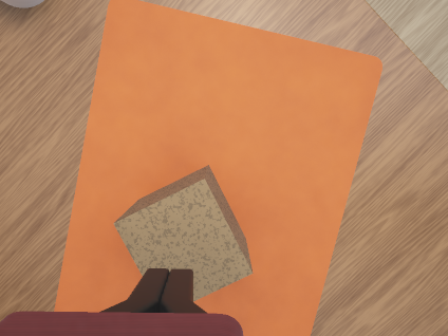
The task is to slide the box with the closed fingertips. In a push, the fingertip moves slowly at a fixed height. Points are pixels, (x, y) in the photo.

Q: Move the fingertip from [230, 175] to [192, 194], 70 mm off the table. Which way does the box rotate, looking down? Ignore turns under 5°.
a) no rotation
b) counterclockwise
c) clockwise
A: b
